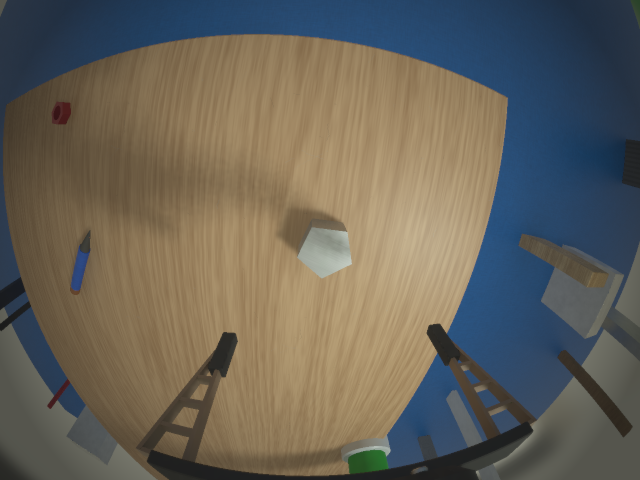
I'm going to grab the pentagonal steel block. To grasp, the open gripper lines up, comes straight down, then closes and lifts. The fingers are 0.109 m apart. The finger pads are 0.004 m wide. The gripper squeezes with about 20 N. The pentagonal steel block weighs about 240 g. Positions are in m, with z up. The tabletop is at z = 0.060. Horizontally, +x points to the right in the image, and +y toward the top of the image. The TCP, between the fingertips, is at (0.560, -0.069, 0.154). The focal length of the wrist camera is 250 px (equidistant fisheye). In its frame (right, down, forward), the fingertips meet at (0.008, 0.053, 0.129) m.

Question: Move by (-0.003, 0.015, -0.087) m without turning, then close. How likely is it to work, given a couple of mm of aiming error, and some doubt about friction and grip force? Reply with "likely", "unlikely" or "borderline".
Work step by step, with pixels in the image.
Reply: Open fingertips: (258, 254) and (387, 251)
Their height above the table: 0.007 m
Way in: clear.
The fingers overlap it by 0.020 m from their tips.
Width at the pads: 0.038 m
Once gripped, the pads press on it about 20° from head-on.
Weight: about 240 g
Center of mass: (325, 246), 0.009 m horizontally from the middle of where it's gripped
The pads can hold that.
Answer: likely
